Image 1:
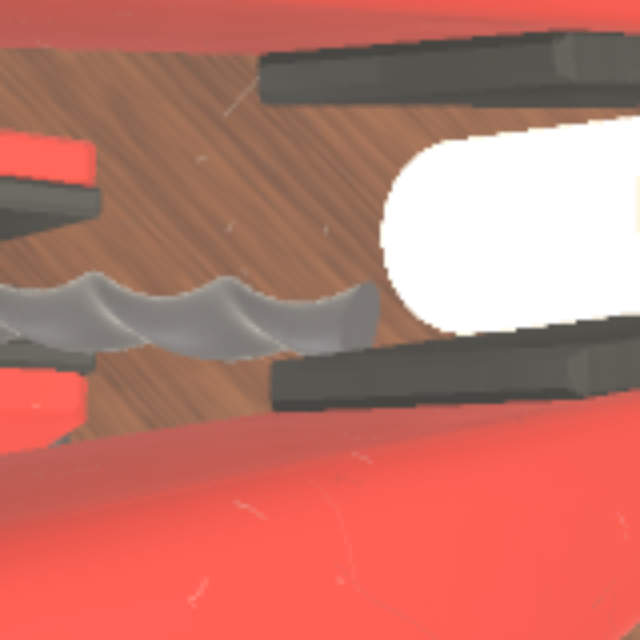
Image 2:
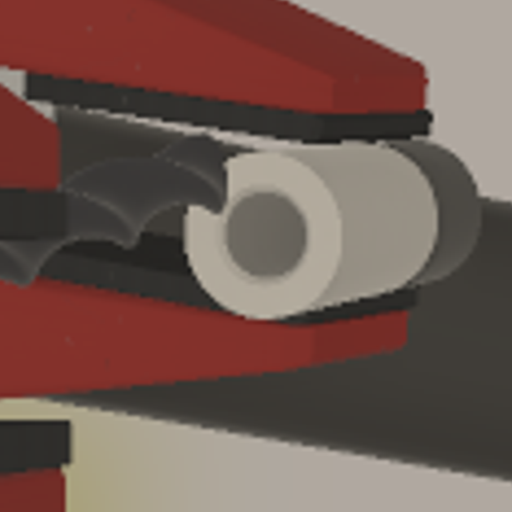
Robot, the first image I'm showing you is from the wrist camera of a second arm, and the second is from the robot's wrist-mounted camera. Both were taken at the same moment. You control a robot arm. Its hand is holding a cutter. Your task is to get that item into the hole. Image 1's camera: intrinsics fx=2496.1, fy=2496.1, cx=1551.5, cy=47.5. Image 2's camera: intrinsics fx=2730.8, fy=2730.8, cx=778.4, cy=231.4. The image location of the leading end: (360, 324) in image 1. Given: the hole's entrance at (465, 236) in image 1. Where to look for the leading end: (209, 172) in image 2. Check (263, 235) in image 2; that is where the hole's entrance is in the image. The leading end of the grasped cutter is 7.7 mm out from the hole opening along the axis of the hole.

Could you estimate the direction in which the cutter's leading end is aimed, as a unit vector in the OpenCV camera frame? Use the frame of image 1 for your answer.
[0.89, -0.02, -0.46]
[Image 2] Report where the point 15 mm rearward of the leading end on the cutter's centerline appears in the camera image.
(90, 213)
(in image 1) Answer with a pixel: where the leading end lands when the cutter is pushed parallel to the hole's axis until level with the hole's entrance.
(465, 315)
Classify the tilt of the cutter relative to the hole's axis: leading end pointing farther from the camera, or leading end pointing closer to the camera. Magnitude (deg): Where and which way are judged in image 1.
Closer, 1°
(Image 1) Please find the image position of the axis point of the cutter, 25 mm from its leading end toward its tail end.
(62, 310)
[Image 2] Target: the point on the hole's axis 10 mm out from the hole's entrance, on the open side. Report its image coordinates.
(191, 247)
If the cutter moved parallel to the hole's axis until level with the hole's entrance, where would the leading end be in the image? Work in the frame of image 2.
(264, 167)
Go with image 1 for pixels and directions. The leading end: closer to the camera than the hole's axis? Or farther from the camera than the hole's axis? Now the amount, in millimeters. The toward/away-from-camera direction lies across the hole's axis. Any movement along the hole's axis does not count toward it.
Closer, 0.4 mm
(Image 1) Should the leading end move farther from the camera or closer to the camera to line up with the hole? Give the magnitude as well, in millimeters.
Farther, 0.4 mm
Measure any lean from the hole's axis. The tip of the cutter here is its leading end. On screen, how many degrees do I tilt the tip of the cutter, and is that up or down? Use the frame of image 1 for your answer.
5°, up
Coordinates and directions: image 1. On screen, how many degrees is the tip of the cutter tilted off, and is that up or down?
5°, down
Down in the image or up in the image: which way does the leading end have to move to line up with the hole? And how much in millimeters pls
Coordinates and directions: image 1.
Up, 3.9 mm
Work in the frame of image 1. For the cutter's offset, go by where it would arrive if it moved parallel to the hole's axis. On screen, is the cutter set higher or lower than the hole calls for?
lower
